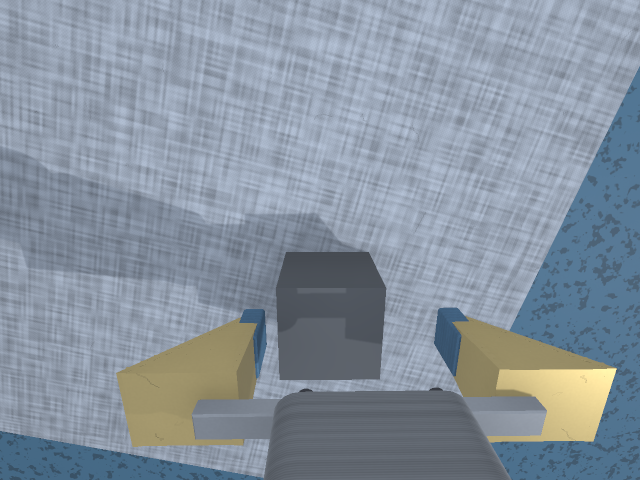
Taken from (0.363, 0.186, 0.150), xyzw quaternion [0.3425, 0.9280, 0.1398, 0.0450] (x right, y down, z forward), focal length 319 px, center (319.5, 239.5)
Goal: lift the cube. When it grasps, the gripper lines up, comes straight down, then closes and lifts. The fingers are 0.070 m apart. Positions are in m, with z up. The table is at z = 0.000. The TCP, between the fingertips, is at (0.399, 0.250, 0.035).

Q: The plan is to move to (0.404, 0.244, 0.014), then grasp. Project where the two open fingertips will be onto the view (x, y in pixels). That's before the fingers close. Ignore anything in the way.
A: (254, 300) and (403, 299)

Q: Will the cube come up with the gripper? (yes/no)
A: yes

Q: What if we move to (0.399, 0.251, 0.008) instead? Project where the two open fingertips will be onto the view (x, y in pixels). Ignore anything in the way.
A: (274, 299) and (417, 298)

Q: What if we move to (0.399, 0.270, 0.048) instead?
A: (296, 381) and (477, 379)

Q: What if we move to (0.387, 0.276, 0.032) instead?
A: (328, 347) and (490, 346)
